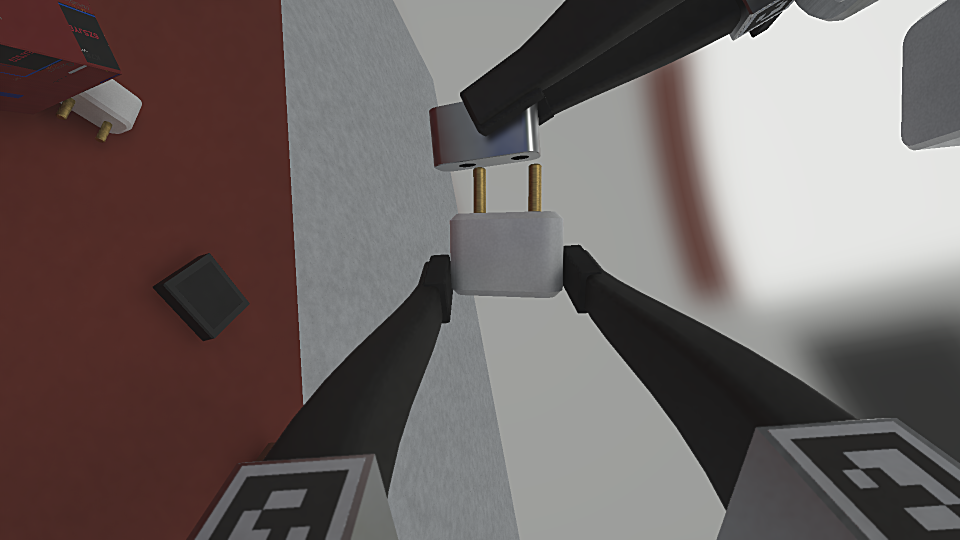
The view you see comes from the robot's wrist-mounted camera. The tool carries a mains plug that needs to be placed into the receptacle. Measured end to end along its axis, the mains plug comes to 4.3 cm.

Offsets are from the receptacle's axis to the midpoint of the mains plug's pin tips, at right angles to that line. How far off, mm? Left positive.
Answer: -4.5 mm
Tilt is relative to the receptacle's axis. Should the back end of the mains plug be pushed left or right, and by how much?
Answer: Right, 4.3°
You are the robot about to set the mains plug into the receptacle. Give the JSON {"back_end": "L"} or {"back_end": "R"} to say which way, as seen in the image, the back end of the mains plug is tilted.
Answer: {"back_end": "L"}
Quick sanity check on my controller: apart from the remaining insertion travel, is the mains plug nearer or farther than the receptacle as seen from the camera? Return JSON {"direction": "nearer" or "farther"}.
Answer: {"direction": "nearer"}
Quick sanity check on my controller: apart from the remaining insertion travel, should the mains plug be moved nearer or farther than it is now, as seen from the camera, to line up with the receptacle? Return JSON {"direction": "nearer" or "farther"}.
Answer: {"direction": "farther"}
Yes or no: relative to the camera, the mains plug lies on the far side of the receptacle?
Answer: No
